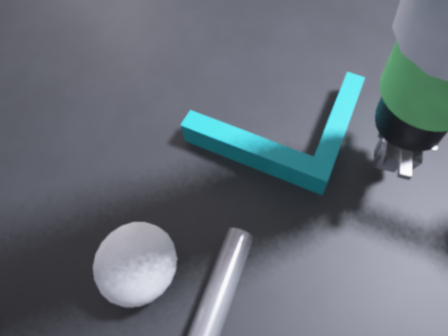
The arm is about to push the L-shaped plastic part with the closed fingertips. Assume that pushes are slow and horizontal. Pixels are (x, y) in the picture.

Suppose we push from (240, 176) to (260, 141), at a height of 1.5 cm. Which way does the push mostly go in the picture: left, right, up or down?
up

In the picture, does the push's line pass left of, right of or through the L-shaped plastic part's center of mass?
Left of it

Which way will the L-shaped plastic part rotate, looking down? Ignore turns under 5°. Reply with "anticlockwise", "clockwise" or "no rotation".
clockwise
